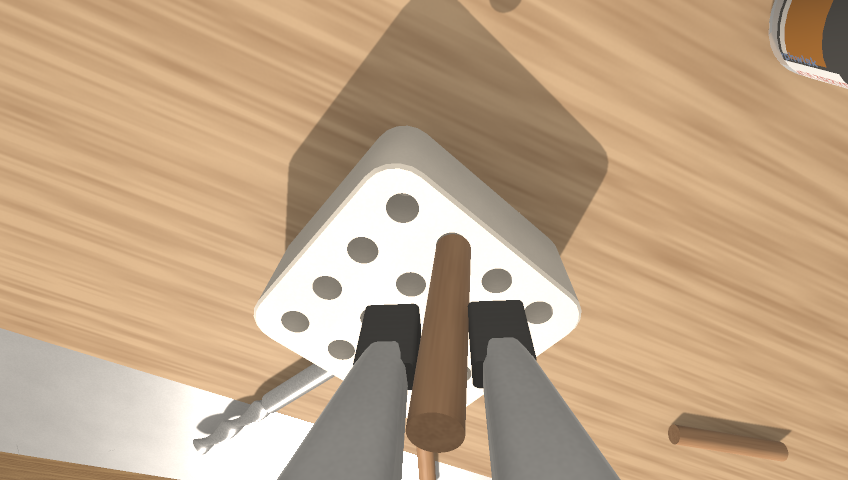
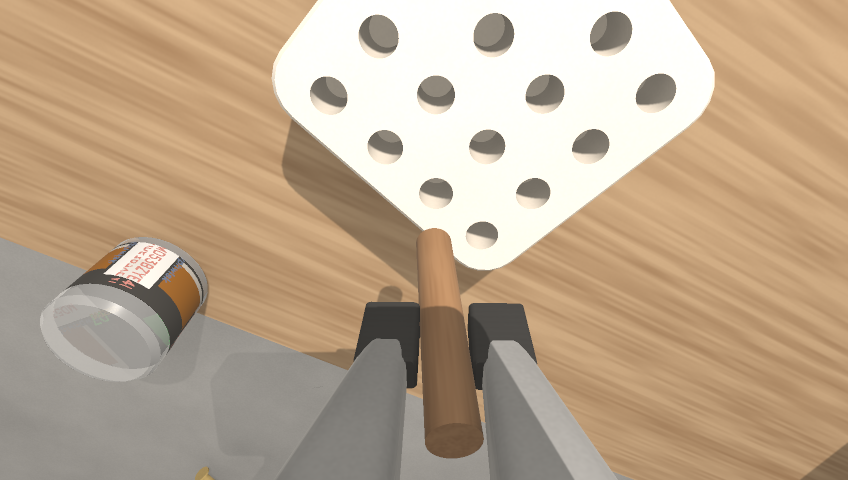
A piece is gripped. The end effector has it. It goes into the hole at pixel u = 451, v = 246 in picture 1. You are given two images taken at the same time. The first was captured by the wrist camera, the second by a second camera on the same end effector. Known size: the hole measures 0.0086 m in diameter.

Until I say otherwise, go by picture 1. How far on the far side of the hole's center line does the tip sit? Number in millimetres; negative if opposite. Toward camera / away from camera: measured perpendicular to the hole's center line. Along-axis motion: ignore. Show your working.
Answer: Picture 1: tip at (453, 249), hole at (451, 246)
Picture 2: tip at (433, 243), hole at (436, 193)
Let g be the gap along the axis, d the offset away from picture 1's camera, and s the offset to the right in picture 1
s ≈ 0.4 mm
In picture 1 it looks 0.8 mm out along the axis: 0.52 g + 0.85 d = 0.8
In picture 2 it looks 11.7 mm out along the axis: 0.42 g - 0.91 d + 0.01 s = 11.7
Solving: g = 12.9 mm, d = -6.9 mm
Answer: -6.9

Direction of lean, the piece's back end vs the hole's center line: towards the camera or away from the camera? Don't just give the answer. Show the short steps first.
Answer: If it were straight, the piece would be seen about 32° from end-on
It's seen about 30° from end-on
Its back end leans 32 - 30 = 2° towards the camera, so its tip points away from the camera
Answer: towards

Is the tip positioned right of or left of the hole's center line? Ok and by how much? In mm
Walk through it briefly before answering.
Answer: Tip at (453, 249), hole at (451, 246)
Gap along the axis ≈ 12.8 mm
Pushed straight in, it lands at (452, 223)
Its miss has a component of 1.4 px right
Scale that way ≈ 3.74 px/mm
Offset = 1.4 / 3.74 = 0.4 mm
Answer: right, 0.4 mm
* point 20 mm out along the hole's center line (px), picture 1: (453, 291)
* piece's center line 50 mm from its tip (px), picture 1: (436, 424)
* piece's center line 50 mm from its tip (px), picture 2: (453, 431)
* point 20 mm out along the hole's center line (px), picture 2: (435, 232)
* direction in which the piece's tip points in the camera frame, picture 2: [-0.04, -0.54, 0.84]
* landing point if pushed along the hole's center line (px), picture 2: (434, 217)
